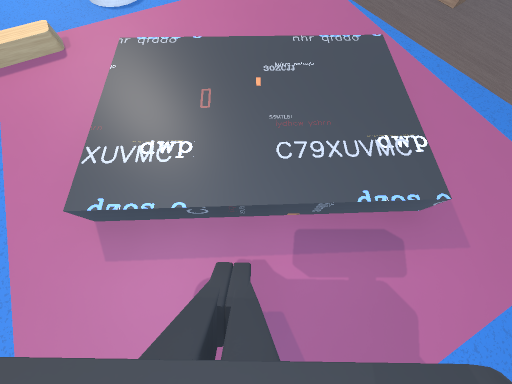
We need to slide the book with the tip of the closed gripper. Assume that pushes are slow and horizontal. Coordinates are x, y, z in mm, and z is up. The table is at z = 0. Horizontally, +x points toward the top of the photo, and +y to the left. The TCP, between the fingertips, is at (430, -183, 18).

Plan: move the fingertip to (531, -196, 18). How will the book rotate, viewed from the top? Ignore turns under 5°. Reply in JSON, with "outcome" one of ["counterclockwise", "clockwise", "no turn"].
{"outcome": "no turn"}
